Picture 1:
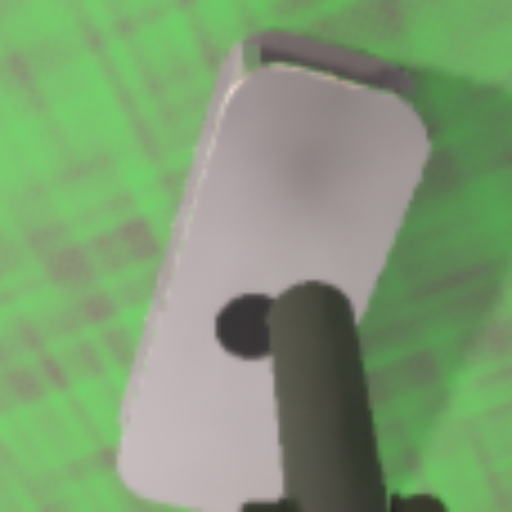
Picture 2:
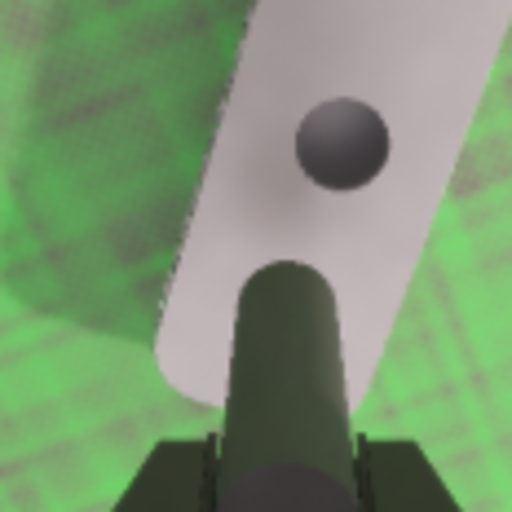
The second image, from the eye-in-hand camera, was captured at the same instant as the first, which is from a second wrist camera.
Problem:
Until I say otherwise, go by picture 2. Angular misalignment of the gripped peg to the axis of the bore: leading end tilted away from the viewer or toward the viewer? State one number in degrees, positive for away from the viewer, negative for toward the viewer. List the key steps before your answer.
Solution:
If it were straight, the gripped peg would be seen about 22° from end-on
It's seen about 19° from end-on
Its rear end leans 22 - 19 = 3° toward the viewer, so its leading end points away from the viewer
Answer: 3
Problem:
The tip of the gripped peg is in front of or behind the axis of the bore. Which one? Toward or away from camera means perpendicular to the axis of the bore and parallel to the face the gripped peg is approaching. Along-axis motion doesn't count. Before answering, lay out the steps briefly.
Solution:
Picture 2: leading end at (286, 308), bore at (342, 145)
Picture 1: leading end at (310, 318), bore at (253, 327)
Let g be the gap along the axis, d the offset away from picture 2's camera, and s the offset to the right in picture 2
s ≈ -9.7 mm
In picture 2 it looks 19.2 mm out along the axis: 0.25 g + 0.96 d + 0.1 s = 19.2
In picture 1 it looks -0.8 mm out along the axis: 0.52 g - 0.86 d + 0.05 s = -0.8
Solving: g = 23.9 mm, d = 14.8 mm
Answer: Behind
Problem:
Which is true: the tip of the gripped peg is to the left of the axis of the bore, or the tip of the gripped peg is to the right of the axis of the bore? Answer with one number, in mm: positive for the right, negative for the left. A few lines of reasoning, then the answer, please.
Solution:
Leading end at (286, 308), bore at (342, 145)
Gap along the axis ≈ 23.7 mm
Pushed straight in, it lands at (285, 250)
Its miss has a component of 66.8 px to the left
Scale that way ≈ 6.88 px/mm
Offset = 66.8 / 6.88 = 9.7 mm
Answer: -9.7
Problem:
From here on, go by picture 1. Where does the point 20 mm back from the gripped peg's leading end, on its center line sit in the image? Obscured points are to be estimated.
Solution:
(321, 395)
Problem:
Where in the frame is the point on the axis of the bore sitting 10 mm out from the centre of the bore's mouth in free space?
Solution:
(255, 358)
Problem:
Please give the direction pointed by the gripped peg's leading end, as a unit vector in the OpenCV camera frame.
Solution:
[-0.03, -0.69, 0.72]
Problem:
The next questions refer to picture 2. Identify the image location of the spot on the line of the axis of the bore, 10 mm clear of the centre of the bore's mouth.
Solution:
(346, 164)
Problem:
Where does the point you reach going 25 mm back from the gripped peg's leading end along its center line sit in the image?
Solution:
(286, 379)
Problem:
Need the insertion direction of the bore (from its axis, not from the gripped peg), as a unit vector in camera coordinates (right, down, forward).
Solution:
[-0.01, -0.43, 0.90]
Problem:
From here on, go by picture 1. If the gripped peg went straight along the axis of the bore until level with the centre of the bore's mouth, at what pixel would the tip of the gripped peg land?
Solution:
(301, 245)
